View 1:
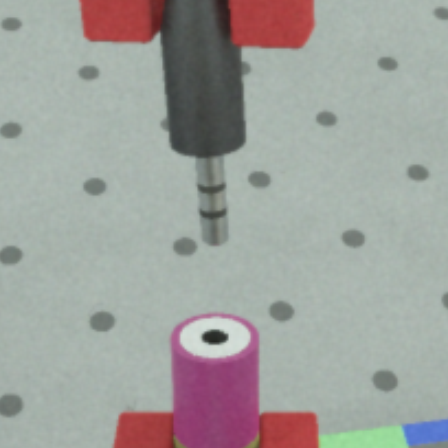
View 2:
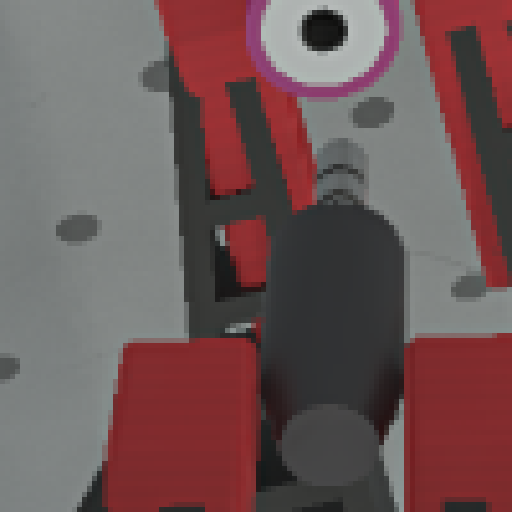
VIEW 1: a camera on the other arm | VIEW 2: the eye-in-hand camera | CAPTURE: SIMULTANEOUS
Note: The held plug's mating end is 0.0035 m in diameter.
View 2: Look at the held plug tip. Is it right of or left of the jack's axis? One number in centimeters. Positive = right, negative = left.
0.1
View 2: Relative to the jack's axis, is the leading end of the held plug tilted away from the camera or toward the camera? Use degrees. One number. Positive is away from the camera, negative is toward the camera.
0
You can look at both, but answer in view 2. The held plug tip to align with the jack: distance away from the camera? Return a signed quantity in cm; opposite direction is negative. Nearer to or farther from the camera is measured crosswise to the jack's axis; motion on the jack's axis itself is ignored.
-0.2
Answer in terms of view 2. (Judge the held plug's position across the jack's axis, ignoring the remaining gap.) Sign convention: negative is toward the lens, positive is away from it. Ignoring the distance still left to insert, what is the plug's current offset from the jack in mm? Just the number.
2
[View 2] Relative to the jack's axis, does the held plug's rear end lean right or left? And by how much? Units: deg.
Left, 3 degrees
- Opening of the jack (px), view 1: (214, 337)
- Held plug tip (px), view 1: (215, 241)
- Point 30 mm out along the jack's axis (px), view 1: (211, 133)
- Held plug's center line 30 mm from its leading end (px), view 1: (198, 14)
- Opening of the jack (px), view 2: (323, 30)
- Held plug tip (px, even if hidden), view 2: (341, 156)
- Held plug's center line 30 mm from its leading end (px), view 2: (331, 397)
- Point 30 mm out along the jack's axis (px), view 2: (334, 233)
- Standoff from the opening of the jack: 1.6 cm
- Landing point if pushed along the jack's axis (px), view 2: (335, 53)
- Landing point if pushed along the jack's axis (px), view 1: (217, 346)
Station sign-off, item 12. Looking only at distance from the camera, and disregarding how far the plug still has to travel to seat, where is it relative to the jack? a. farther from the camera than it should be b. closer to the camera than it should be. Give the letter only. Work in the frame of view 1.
b
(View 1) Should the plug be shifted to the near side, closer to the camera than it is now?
No
